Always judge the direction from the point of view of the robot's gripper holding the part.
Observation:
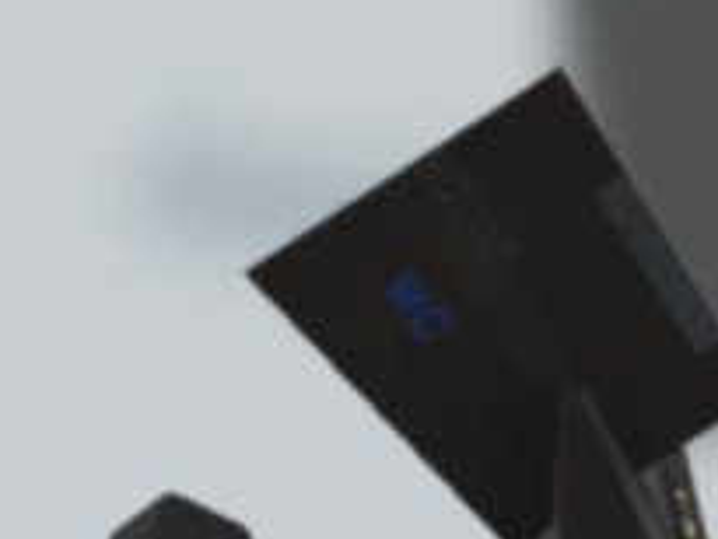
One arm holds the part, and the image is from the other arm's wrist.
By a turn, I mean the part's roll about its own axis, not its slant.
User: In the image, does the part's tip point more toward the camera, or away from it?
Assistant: Toward
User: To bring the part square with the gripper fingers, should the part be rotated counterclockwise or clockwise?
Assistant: Counterclockwise
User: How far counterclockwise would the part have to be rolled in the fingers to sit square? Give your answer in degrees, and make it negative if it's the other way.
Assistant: 15.5
